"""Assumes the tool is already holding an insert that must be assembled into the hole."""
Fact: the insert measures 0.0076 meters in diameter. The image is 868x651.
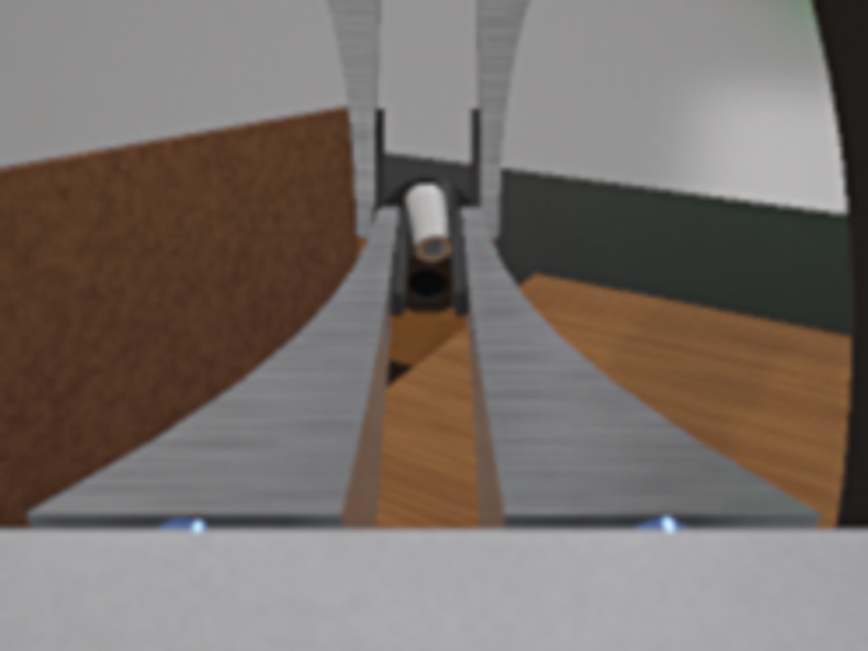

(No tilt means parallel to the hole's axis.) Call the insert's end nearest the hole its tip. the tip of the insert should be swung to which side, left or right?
right

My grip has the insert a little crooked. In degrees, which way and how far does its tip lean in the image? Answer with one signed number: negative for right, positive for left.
7.9°

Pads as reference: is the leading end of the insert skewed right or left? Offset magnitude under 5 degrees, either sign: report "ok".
left

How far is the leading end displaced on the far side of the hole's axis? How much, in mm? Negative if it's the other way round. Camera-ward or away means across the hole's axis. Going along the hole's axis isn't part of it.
-25.8

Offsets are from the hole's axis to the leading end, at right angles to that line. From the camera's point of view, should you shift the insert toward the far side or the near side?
The far side

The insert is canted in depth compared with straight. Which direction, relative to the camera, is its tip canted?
Toward the camera

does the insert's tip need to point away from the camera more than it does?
yes

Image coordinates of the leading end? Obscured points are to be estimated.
(424, 198)

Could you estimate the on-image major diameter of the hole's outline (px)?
38 px

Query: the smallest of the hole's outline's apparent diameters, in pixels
28 px

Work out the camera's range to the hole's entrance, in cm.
17.9 cm

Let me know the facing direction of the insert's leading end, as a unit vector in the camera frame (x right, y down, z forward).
[-0.13, -0.70, 0.70]

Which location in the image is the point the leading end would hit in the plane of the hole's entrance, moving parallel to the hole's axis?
(424, 195)

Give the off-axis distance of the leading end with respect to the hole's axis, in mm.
25.8 mm
